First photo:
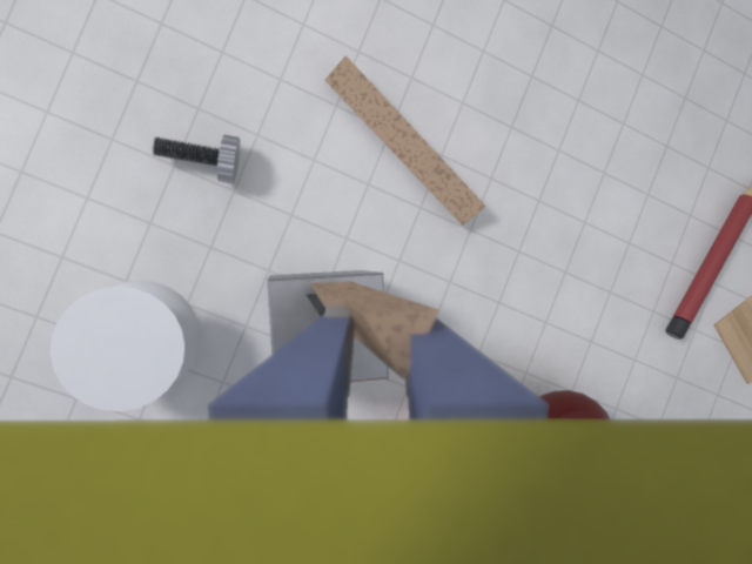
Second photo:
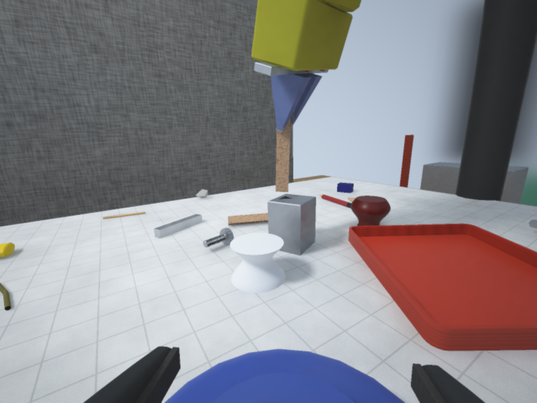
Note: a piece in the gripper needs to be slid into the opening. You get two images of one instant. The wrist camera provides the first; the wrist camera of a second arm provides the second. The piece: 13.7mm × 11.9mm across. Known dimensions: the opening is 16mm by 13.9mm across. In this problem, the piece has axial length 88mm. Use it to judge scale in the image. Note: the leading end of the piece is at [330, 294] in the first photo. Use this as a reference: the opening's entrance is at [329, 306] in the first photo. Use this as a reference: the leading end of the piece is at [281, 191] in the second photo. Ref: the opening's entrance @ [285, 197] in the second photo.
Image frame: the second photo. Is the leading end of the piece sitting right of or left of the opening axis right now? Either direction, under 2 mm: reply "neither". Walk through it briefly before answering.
Tip at [281, 191], opening at [285, 197]
Gap along the axis ≈ 7.0 mm
Pushed straight in, it lands at [281, 197]
Its miss has a component of 3.7 px left
Scale that way ≈ 0.91 px/mm
Offset = 3.7 / 0.91 = 4.1 mm
Final answer: Left
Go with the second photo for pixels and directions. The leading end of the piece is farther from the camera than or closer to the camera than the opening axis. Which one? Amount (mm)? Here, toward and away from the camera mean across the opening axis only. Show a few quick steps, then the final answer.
Tip at [281, 191], opening at [285, 197]
Gap along the axis ≈ 7.0 mm
Pushed straight in, it lands at [281, 197]
Its miss has a component of 0.5 px farther from the camera
Scale that way ≈ 0.21 px/mm
Offset = 0.5 / 0.21 = 2.4 mm
Final answer: Farther, 2.4 mm
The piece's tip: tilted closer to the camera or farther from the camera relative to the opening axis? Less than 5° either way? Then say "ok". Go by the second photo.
ok
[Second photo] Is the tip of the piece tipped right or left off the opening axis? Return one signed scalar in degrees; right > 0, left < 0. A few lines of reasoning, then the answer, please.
Tip at [281, 191]
50 mm back along its center line: [283, 144]
If it were straight, that would be at [281, 144]
The difference has a component of 2.0 px right
At about 0.96 px/mm, that's 2.0 / 0.96 = 2.1 mm
Its rear end leans asin(2.1 / 50) = 2° that way, so its tip points left
Final answer: -2
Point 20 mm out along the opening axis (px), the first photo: [335, 311]
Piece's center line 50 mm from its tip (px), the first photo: [360, 310]
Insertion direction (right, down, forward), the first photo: [-0.18, -0.04, 0.98]
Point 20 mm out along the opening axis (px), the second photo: [285, 179]
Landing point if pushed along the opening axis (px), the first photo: [328, 292]
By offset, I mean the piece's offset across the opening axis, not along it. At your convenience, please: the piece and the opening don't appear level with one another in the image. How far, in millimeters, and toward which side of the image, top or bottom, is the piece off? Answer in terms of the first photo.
Toward the top, 4.6 mm
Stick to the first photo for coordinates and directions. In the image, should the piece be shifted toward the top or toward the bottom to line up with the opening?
Toward the bottom
